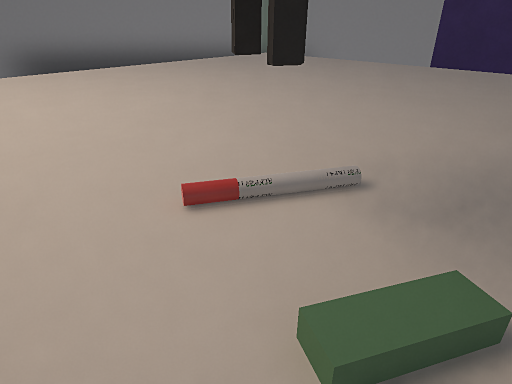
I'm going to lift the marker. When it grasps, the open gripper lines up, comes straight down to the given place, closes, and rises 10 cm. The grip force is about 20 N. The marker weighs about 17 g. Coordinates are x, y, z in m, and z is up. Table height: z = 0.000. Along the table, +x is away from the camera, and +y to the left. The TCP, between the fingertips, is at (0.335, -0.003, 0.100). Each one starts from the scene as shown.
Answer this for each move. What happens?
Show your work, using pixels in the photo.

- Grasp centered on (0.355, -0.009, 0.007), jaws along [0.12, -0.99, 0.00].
Open fingertips: (233, 183) and (302, 180)
Their height above the table: 0.007 m
Way in: a finger hits the marker at (307, 171).
Answer: A finger hits the marker on the way in.

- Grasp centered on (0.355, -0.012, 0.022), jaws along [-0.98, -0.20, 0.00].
Open fingertips: (264, 151) and (282, 178)
Their height above the table: 0.022 m
Way in: clear.
Between the pads: nothing. They close 0.006 m short of it.
Answer: The fingers miss it, and close on air.

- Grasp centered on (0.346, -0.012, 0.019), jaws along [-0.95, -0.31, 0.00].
Open fingertips: (260, 159) and (286, 186)
Their height above the table: 0.019 m
Way in: clear.
Between the pads: nothing. They close 0.003 m short of it.
Answer: The fingers miss it, and close on air.

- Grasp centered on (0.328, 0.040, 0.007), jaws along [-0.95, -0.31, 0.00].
Open fingertips: (194, 180) and (208, 214)
Their height above the table: 0.007 m
Way in: clear.
The fingers overlap it by 0.009 m from their tips.
Width at the pads: 0.015 m
Once gripped, the pads press on it head-on.
Weight: about 17 g
Center of mass: (274, 184), 0.058 m horizontally from the middle of where it's gripped
The pads can hold that.
Answer: It's held firmly, and lifts cleanly.

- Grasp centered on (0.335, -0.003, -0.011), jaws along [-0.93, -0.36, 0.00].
Open fingertips: (247, 198) and (274, 233)
Their height above the table: -0.011 m
Way in: a finger hits the table at (288, 218).
Answer: A finger hits the table on the way in.
